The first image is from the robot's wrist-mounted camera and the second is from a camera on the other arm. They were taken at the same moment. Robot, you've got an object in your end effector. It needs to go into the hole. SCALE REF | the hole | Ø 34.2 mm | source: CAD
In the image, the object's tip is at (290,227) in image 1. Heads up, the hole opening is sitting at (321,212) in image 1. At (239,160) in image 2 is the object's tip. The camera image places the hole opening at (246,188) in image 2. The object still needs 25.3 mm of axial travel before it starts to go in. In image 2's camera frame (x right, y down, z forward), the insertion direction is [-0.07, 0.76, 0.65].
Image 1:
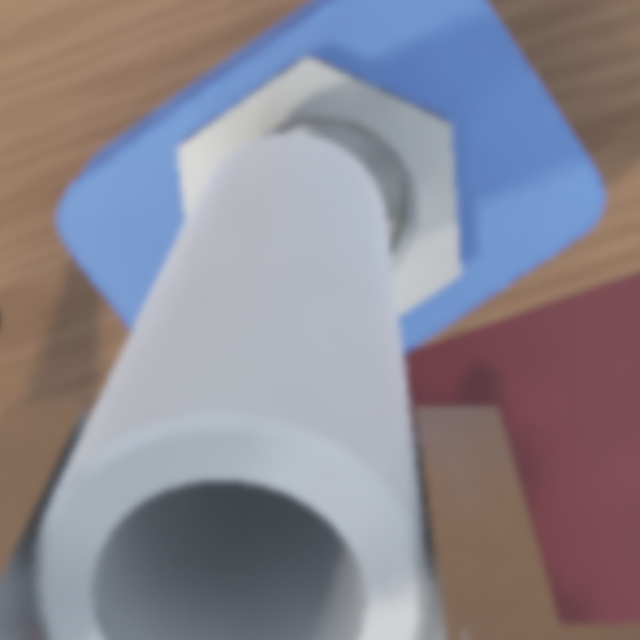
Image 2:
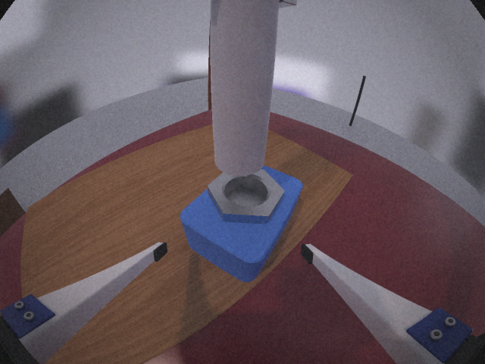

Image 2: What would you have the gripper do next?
Tilt the object's back end 2° right, pivoting on its tip. Move the object 6.9 mm right. Then push it straight in.
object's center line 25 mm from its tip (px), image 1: (283,265)
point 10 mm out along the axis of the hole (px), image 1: (322,224)
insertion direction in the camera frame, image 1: [-0.04, -0.30, 0.95]
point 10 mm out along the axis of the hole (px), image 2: (247,178)
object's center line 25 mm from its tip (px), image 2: (240,127)
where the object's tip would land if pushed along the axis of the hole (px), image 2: (237,187)
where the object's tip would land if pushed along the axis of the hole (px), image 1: (290,196)
